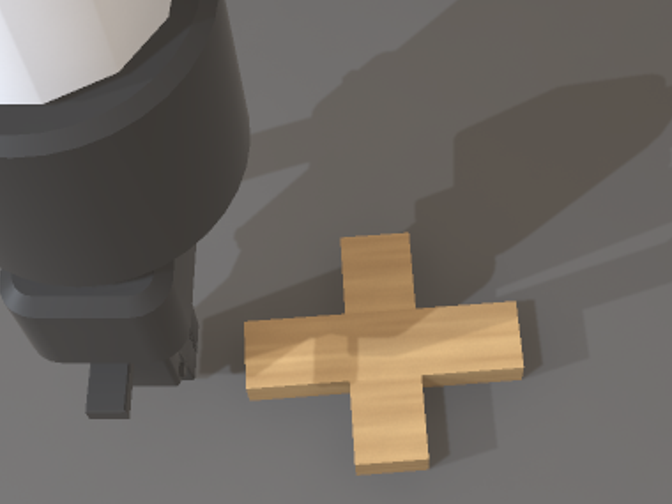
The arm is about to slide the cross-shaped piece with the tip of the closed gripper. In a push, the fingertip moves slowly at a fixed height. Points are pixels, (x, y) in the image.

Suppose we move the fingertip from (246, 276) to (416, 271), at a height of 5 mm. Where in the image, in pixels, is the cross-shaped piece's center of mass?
(383, 350)

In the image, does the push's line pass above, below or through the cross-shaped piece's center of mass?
Above it

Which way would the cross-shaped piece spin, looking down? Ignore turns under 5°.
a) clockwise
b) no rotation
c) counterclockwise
a
